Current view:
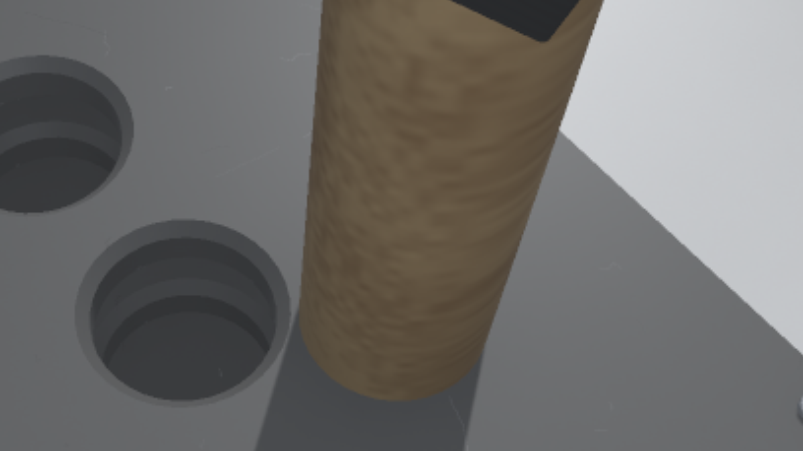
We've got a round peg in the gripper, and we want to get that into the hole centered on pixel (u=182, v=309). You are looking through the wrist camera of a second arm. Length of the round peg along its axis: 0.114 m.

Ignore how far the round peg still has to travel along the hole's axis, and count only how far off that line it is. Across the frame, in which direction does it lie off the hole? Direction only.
right
